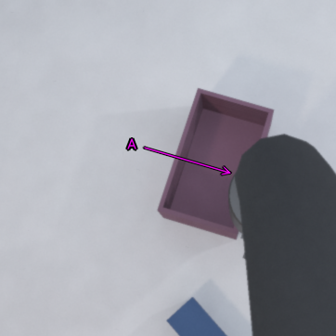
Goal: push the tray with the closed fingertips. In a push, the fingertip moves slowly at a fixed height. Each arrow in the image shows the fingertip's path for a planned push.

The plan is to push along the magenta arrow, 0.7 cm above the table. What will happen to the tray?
It slides along with almost no turn.
